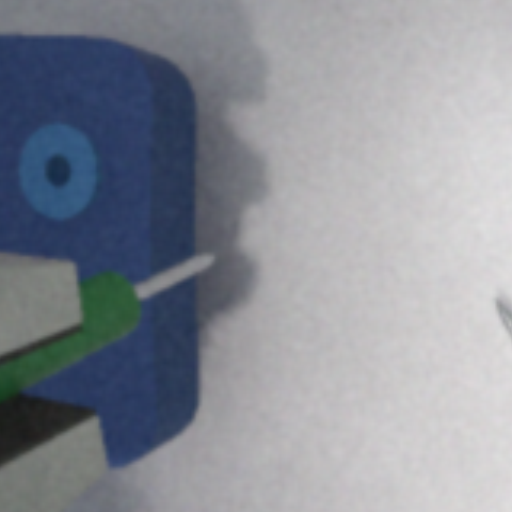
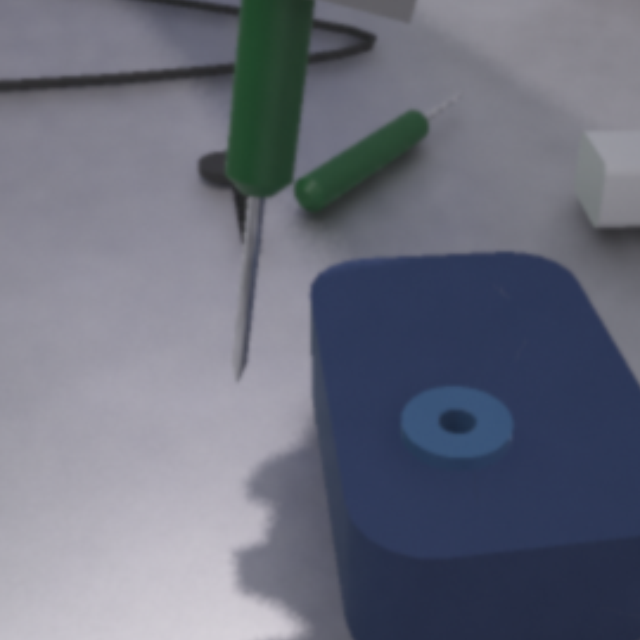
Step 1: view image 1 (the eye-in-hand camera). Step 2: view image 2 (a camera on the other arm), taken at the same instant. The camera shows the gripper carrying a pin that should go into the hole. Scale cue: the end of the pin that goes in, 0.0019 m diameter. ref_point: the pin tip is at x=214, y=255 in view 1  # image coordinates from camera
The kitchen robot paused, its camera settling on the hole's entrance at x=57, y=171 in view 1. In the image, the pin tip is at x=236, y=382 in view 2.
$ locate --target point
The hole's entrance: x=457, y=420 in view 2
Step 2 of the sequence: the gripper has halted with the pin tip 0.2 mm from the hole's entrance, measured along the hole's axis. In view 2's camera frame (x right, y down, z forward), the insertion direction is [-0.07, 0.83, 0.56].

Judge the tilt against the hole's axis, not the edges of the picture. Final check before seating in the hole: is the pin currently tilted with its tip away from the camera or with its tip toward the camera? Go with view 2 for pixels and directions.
It is tilted with its tip 11° toward the camera.

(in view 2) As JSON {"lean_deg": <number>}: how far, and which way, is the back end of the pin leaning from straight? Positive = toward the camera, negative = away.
{"lean_deg": -11}

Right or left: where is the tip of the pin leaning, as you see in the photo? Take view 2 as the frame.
left

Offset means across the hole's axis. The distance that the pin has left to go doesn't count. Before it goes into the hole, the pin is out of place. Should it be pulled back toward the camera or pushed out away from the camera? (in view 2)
Pulled back

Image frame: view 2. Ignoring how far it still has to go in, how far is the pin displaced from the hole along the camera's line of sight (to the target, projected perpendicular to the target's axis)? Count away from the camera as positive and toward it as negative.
+7.4 mm
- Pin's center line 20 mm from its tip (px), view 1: x=141, y=290
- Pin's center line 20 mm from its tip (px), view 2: x=253, y=230
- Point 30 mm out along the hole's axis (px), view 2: x=476, y=196
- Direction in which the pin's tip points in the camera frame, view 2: [-0.18, 0.91, 0.38]
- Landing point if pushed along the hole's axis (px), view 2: x=237, y=384
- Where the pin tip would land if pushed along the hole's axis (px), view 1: x=214, y=255

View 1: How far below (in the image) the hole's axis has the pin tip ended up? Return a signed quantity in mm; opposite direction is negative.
12.7

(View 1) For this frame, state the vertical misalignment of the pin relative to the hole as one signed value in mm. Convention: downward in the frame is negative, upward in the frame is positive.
-12.7 mm
